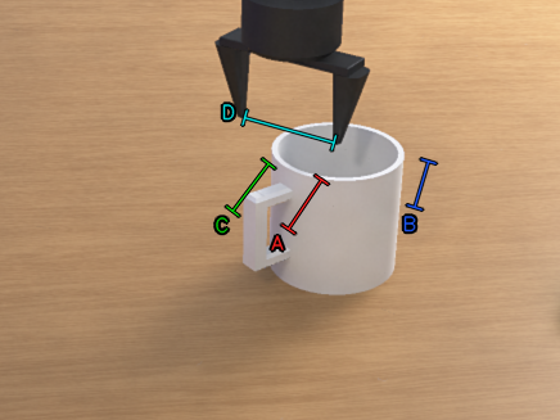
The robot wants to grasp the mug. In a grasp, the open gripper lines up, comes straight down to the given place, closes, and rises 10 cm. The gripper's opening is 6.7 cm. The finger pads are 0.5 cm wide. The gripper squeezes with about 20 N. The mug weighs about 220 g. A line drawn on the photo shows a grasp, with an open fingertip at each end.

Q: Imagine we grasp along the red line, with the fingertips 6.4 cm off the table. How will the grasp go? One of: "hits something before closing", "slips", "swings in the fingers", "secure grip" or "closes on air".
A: secure grip
